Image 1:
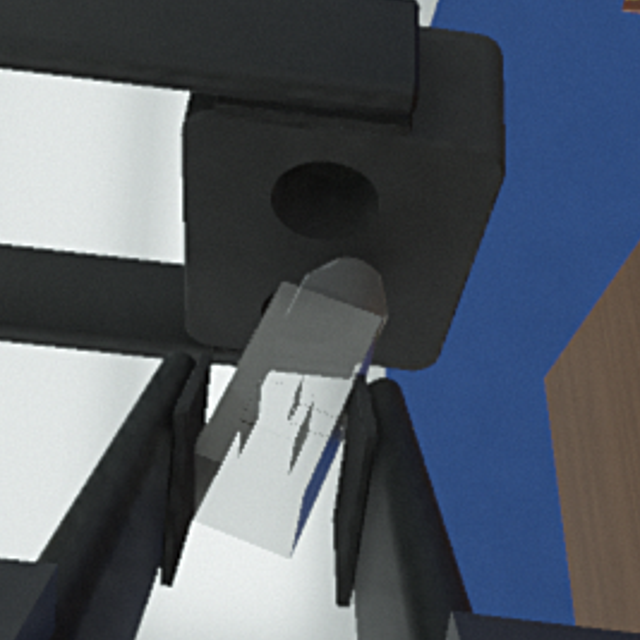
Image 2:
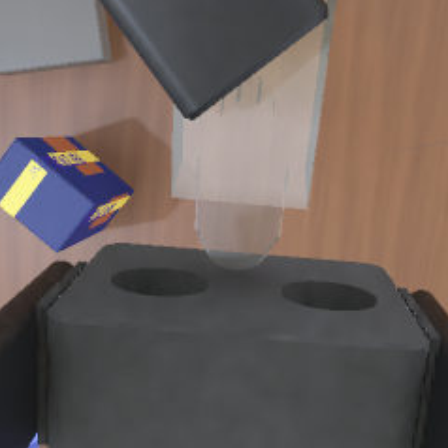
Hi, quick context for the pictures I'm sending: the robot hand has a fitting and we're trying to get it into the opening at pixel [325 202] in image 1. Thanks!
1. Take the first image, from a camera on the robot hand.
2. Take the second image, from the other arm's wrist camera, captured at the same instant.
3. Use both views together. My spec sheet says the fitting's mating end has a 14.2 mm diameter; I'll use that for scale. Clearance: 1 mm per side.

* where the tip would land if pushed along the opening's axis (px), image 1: (356, 260)
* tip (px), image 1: (355, 278)
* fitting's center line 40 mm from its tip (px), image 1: (255, 484)
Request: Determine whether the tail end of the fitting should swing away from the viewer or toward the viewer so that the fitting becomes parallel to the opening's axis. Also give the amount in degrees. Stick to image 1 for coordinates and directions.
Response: away, 1 degree
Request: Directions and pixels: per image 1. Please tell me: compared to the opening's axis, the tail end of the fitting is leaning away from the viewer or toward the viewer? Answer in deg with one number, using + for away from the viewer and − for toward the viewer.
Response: -1
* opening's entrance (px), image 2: (161, 281)
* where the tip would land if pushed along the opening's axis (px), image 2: (234, 276)
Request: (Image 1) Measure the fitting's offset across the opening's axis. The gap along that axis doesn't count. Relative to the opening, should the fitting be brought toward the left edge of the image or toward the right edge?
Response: It should be brought toward the left edge.
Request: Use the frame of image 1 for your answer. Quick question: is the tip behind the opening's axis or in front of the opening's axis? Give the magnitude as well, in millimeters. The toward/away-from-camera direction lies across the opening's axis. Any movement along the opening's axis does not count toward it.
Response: behind, 12 mm
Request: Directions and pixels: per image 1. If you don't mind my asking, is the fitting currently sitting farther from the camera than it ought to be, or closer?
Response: farther
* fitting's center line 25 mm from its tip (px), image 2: (247, 111)
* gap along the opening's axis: 4 mm
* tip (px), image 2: (235, 255)
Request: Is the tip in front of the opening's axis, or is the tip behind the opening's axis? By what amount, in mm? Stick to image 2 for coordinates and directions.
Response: behind, 6 mm
